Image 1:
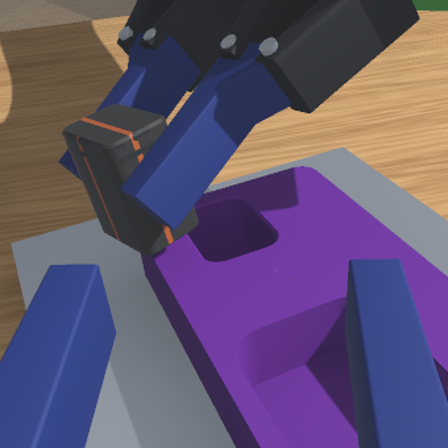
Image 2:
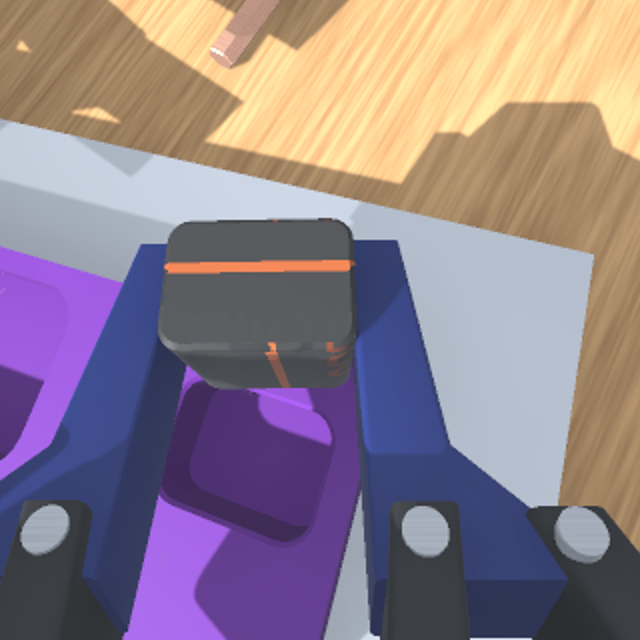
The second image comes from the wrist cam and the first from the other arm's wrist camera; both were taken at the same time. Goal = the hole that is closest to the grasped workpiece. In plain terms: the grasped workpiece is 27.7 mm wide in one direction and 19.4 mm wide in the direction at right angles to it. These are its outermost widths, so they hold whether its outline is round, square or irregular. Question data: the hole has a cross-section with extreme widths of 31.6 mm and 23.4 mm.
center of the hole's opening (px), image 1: [225, 226]
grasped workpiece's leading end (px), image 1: [150, 228]
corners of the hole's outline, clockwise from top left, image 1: [173, 213], [239, 193], [282, 239], [209, 264]
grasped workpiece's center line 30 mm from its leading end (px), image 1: [116, 136]
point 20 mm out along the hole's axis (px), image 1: [218, 169]
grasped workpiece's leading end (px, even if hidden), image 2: [277, 337]
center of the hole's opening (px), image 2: [242, 455]
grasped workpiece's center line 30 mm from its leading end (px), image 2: [260, 288]
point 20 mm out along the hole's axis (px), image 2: [211, 461]
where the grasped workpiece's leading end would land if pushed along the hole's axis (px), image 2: [284, 341]
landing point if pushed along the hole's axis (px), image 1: [154, 246]
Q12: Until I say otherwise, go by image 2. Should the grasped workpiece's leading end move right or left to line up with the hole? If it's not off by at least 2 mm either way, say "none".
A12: left
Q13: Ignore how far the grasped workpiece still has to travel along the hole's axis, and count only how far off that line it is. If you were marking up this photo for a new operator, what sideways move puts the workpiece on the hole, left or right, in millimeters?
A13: Left, 8 mm
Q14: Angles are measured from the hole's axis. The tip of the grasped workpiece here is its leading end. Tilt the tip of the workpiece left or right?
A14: Right
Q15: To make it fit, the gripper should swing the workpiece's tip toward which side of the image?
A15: Right
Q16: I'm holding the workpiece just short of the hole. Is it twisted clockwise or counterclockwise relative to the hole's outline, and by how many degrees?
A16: Counterclockwise, 18 degrees.
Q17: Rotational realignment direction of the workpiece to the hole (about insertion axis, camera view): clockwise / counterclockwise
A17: clockwise
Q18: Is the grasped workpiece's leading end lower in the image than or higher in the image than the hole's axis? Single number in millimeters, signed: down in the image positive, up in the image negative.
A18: -21
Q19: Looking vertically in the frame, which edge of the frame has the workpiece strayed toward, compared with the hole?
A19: The top edge
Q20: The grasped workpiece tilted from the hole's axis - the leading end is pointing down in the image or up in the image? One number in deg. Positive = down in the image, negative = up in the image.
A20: +5
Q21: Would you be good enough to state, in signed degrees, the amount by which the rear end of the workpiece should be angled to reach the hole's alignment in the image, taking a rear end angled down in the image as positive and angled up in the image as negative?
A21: +5°
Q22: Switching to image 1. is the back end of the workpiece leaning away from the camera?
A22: yes
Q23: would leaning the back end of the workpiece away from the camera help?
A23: no
